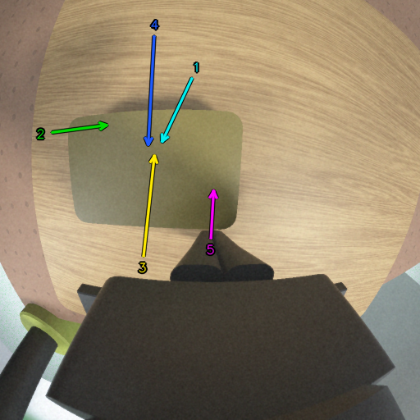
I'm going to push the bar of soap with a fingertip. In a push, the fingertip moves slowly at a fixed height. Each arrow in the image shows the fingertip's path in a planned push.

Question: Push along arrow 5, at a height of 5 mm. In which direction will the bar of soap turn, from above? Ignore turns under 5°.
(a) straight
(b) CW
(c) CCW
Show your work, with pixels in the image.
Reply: The push goes from [210, 238] to [213, 191].
In the image, it goes mostly up.
The center of mass is at [152, 167].
The push's line passes right of the center of mass.
Pushing up, right of the center of mass, turns it counterclockwise.
Answer: c
